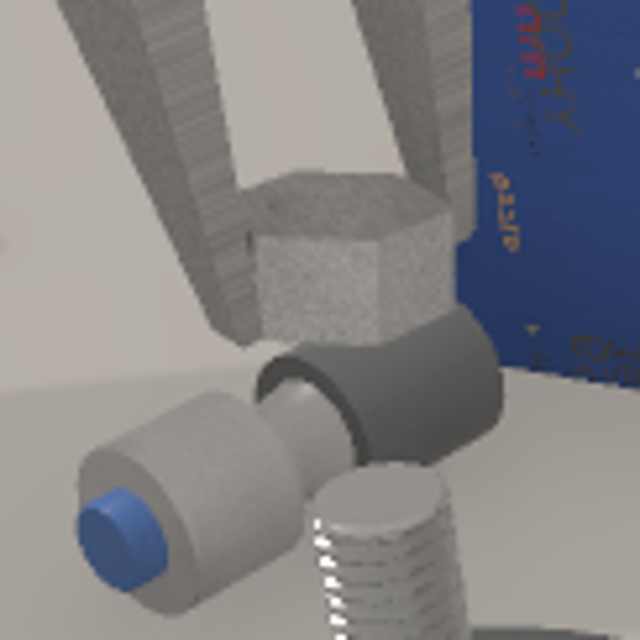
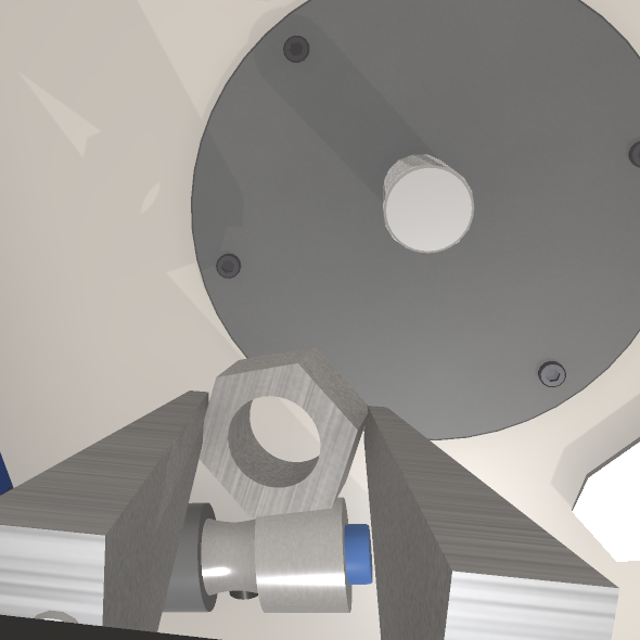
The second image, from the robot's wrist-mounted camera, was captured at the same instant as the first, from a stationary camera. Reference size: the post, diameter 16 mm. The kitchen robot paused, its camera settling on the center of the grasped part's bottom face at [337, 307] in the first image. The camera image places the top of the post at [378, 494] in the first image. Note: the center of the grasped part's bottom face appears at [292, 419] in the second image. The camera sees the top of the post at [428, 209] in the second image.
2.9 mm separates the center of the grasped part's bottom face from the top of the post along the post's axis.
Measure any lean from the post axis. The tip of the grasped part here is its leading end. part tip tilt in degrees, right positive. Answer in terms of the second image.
8.2

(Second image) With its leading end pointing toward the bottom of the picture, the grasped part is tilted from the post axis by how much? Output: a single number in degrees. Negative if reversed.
0.7

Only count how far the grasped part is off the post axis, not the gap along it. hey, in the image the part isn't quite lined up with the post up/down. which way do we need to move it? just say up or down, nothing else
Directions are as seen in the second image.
up

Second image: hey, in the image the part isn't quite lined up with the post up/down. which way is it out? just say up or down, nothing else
down

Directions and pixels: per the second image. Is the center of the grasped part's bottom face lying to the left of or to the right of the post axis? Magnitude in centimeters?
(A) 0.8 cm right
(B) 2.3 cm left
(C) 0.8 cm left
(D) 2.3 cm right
B
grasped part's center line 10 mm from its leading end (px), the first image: [335, 232]
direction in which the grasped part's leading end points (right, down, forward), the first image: [-0.02, 0.93, 0.38]
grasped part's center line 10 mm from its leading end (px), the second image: [278, 436]
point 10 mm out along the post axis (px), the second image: [431, 215]
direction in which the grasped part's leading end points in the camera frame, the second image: [0.33, -0.18, 0.93]
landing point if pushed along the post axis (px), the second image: [293, 415]
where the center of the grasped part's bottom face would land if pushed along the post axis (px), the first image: [340, 327]
